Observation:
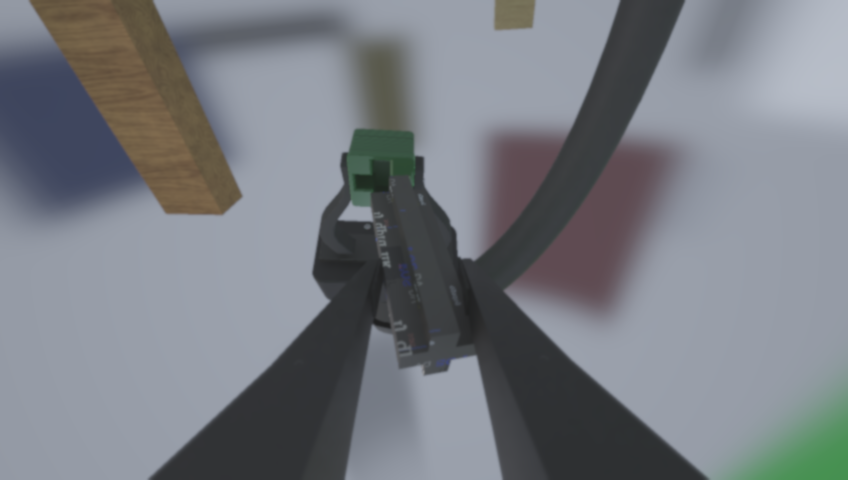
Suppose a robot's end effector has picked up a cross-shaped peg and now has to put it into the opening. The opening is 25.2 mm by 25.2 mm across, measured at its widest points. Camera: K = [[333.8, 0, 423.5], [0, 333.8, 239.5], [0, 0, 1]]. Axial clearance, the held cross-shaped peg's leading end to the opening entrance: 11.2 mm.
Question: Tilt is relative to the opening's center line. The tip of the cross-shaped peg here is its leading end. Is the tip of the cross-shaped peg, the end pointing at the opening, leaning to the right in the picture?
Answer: No
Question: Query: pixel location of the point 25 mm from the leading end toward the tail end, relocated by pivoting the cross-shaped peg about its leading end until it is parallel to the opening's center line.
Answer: (395, 237)
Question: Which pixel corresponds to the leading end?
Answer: (397, 198)
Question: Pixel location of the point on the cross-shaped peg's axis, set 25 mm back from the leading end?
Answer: (408, 236)
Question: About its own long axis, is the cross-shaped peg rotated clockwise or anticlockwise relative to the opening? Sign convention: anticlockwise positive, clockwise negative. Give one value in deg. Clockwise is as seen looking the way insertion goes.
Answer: -1
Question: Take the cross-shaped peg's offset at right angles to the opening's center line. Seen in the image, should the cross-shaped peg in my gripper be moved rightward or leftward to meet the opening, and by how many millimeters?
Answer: Leftward, 8.2 mm
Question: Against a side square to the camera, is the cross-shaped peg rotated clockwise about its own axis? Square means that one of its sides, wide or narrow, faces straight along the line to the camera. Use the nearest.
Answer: yes
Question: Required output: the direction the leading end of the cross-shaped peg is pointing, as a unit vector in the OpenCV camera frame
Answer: [-0.22, -0.70, 0.68]
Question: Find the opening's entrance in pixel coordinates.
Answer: (381, 183)
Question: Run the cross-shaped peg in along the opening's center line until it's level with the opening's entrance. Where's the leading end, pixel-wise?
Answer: (398, 183)
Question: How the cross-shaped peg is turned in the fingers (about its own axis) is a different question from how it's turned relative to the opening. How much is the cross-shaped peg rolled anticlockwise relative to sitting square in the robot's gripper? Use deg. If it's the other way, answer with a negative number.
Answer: -5
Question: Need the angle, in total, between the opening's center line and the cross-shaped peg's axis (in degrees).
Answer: 11
